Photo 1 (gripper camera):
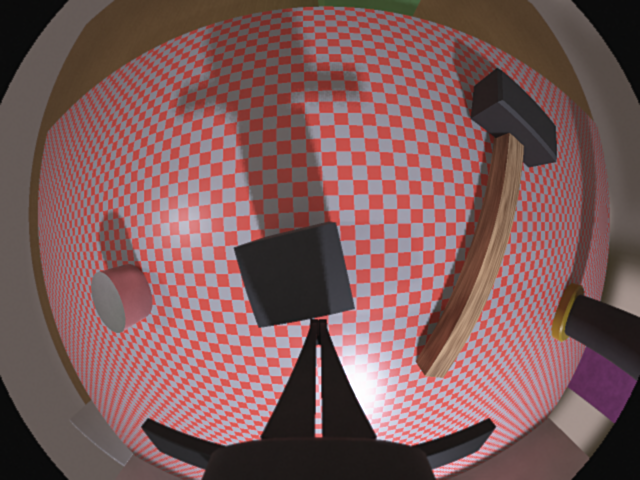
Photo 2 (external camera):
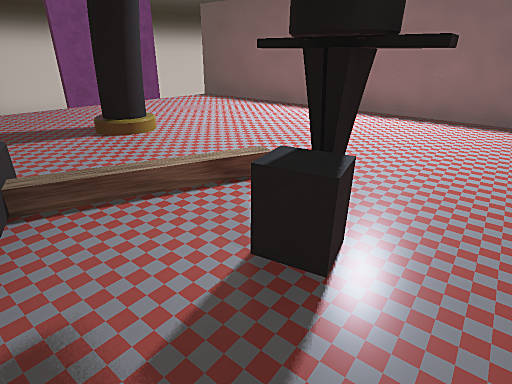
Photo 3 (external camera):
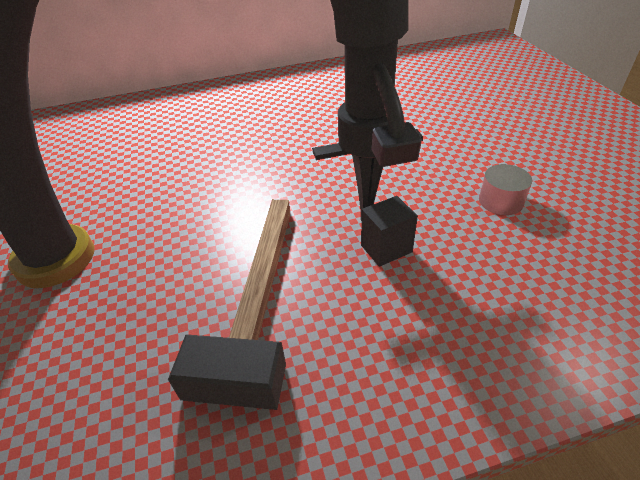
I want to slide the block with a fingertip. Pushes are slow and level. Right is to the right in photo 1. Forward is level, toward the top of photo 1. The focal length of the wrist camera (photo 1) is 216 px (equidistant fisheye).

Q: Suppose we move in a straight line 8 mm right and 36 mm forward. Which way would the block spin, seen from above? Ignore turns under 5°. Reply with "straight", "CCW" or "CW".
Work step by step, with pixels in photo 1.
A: The push goes from [318, 323] to [330, 275].
In photo 1, it goes mostly up.
The center of mass is at [299, 265]. Projected to the push's height, it's at [302, 259].
The push's line passes right of the center of mass.
Pushing up, right of the center of mass, turns it counterclockwise.
Answer: CCW
